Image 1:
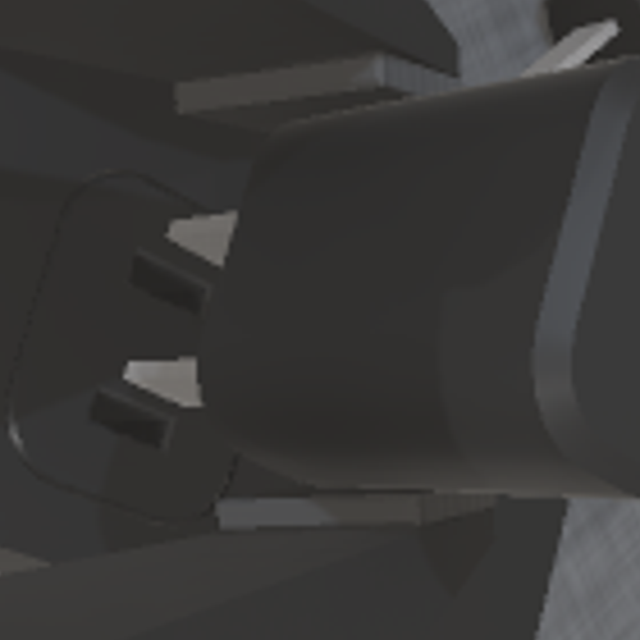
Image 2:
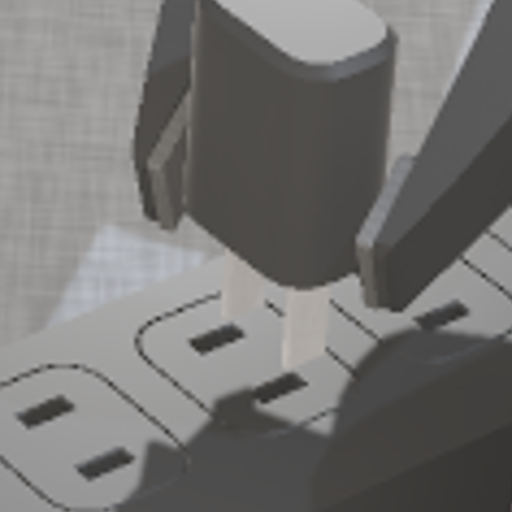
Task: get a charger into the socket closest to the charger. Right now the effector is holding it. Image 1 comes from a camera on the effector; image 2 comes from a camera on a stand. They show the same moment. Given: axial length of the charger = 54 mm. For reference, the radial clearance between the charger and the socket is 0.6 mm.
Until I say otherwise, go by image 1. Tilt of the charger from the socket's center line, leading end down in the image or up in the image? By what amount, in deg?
Up, 1°
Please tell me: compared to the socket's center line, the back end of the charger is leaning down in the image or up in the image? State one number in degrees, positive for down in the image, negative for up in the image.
+1
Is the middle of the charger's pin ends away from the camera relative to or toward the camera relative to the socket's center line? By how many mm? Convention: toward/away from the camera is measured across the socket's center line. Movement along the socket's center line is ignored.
Toward, 1 mm
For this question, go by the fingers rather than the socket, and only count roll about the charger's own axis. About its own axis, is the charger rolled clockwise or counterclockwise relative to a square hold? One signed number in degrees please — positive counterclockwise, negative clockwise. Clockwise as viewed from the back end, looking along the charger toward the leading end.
-25
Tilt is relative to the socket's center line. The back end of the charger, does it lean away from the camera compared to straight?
Yes
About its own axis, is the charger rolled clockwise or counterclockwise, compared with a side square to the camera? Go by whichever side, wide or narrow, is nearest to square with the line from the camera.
Clockwise
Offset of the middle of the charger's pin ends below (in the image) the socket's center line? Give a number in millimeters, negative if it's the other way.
-3
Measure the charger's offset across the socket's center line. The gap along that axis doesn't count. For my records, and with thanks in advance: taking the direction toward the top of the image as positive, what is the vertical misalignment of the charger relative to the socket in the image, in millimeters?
+3 mm
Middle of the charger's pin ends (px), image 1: (175, 314)
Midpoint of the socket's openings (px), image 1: (151, 351)
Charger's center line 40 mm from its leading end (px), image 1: (514, 291)
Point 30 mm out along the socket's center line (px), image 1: (369, 333)
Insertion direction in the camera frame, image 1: [-0.73, -0.06, 0.68]
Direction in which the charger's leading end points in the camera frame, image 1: [-0.75, -0.07, 0.65]
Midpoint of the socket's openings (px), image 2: (247, 363)
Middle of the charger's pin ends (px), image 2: (272, 336)
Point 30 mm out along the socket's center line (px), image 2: (267, 184)
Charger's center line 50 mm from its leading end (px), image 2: (295, 34)
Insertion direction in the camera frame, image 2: [-0.02, 0.87, 0.50]
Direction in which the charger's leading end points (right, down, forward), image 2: [0.01, 0.86, 0.51]
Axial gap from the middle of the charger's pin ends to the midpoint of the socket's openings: 5 mm
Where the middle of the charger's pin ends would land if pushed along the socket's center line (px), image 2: (268, 367)
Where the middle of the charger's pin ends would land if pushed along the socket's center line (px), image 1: (141, 318)
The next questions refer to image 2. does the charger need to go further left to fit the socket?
yes
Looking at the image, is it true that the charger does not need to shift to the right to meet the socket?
Yes
